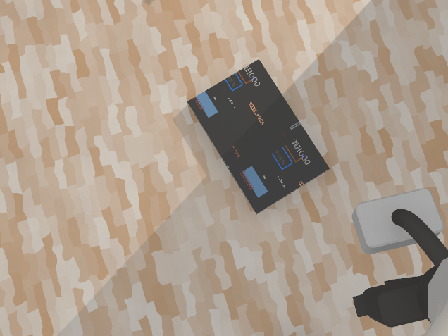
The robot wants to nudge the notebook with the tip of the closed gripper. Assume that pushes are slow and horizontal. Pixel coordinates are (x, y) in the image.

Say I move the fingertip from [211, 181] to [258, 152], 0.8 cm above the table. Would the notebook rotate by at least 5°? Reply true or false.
true
